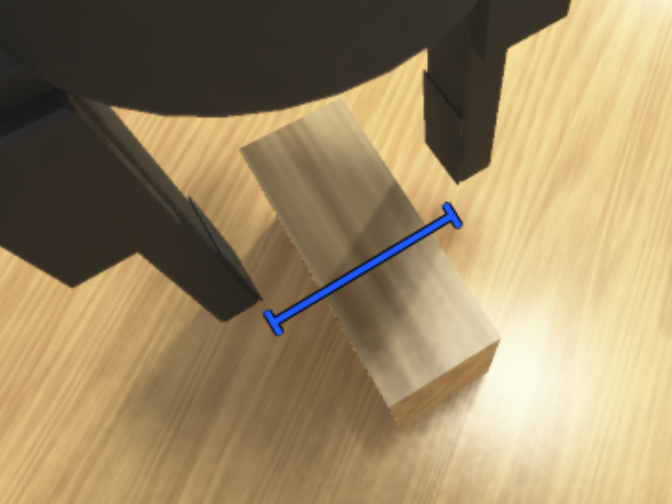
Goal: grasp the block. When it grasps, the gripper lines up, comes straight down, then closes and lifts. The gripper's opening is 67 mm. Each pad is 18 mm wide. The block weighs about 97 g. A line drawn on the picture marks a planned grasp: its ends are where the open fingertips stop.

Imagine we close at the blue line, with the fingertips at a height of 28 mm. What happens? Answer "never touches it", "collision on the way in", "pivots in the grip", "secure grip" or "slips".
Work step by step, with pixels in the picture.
Open fingertips: [273, 322] and [452, 215]
Way in: clear.
The fingers overlap it by 22 mm from their tips.
Width at the pads: 35 mm
Once gripped, the pads press on it head-on.
Weight: about 97 g
Center of mass: [371, 267], 1 mm horizontally from the middle of where it's gripped
The pads can hold that.
Answer: secure grip
